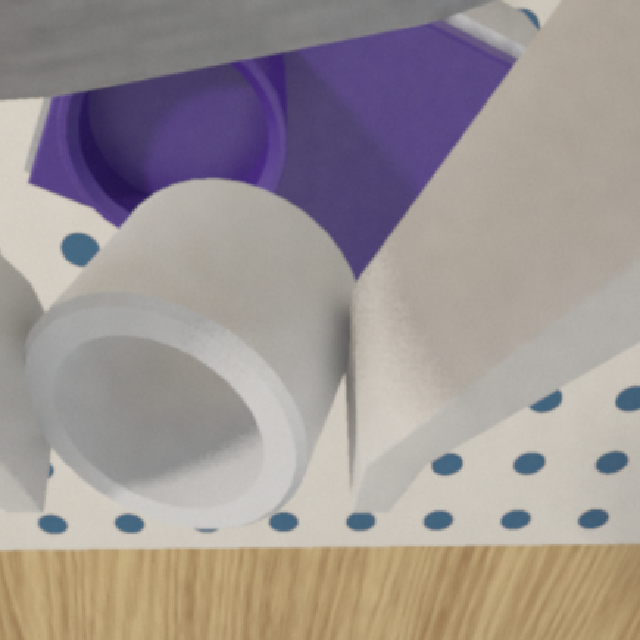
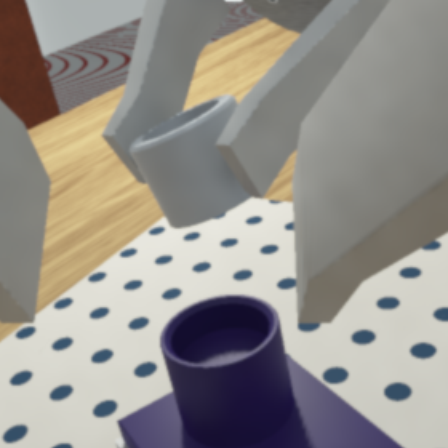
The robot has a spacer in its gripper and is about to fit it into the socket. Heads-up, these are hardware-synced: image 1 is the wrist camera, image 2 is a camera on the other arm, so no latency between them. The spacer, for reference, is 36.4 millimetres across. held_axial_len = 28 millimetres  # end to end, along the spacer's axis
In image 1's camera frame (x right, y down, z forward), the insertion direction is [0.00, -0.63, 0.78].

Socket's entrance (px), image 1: [173, 144]
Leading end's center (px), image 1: [234, 299]
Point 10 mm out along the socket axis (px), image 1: [168, 166]
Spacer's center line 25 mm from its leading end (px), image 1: [165, 413]
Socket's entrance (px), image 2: [218, 328]
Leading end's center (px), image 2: [220, 198]
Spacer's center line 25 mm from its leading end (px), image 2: [184, 128]
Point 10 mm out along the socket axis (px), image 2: [213, 305]
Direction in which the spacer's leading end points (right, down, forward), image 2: [0.44, 0.85, 0.28]
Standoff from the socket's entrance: 54.3 mm
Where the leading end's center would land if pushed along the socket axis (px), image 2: [249, 336]
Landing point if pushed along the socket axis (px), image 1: [244, 145]

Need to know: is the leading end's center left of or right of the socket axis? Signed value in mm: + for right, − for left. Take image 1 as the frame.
13.4

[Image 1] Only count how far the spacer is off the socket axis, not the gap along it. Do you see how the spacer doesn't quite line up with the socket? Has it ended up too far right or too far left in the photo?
It's ended up too far right.

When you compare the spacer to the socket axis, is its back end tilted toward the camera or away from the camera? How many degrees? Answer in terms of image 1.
Away, 6°

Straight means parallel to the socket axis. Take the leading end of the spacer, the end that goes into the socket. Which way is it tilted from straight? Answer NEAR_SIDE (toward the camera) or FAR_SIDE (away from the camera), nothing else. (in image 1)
NEAR_SIDE

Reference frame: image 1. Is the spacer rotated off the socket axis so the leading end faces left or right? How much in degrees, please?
Right, 17°

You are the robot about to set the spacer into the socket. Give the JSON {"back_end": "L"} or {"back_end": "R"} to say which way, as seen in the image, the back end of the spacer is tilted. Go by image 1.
{"back_end": "L"}

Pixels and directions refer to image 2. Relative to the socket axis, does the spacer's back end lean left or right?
Left

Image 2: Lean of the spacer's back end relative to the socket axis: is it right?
No
